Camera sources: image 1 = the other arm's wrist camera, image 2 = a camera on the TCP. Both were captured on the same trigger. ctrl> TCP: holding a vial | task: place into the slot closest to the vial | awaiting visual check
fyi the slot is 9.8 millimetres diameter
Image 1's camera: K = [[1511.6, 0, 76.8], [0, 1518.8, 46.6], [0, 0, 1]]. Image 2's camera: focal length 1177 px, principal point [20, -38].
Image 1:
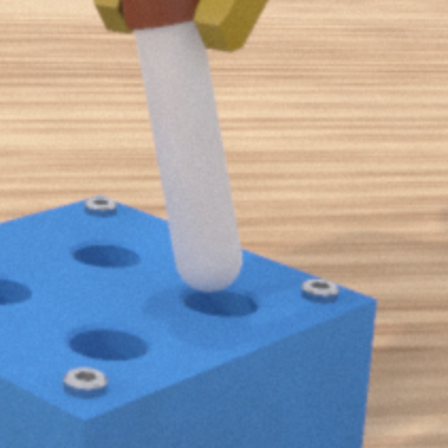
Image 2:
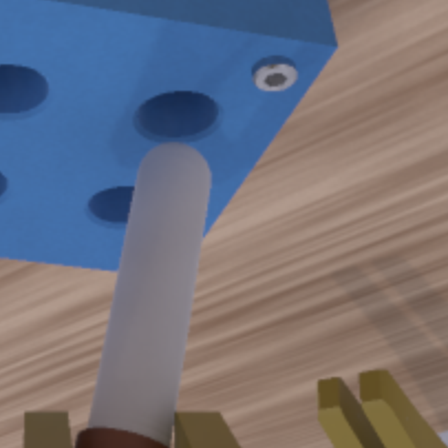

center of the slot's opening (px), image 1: [220, 300]
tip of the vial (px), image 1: [214, 289]
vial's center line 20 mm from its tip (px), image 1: [188, 141]
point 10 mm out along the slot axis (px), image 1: [226, 228]
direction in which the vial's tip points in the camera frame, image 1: [0.18, 0.97, 0.15]
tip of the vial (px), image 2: [179, 148]
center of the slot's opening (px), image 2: [178, 118]
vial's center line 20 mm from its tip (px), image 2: [152, 303]
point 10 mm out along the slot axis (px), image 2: [186, 190]
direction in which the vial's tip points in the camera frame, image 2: [0.23, -0.75, 0.62]
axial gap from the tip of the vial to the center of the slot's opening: 2 mm
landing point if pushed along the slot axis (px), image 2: [177, 131]
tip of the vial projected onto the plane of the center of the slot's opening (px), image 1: [212, 306]
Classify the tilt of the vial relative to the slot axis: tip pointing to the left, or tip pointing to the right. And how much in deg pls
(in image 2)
right, 14 degrees
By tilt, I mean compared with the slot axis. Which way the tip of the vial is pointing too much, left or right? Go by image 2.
It points too much to the right.
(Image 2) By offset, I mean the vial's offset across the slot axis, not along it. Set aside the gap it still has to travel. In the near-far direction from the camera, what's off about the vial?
It's too far from the camera.
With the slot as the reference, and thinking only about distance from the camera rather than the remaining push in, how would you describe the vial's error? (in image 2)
Further from the camera than the target
